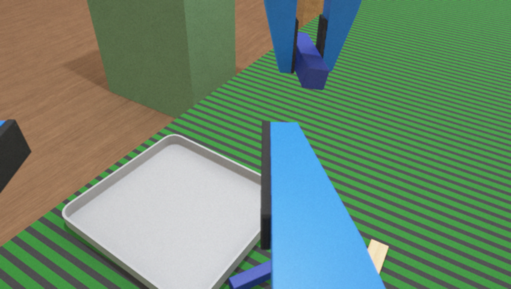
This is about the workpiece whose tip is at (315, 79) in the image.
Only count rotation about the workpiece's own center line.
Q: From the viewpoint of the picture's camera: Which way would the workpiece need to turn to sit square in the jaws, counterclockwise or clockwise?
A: Counterclockwise
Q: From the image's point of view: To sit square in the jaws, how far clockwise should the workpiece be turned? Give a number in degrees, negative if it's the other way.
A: -10
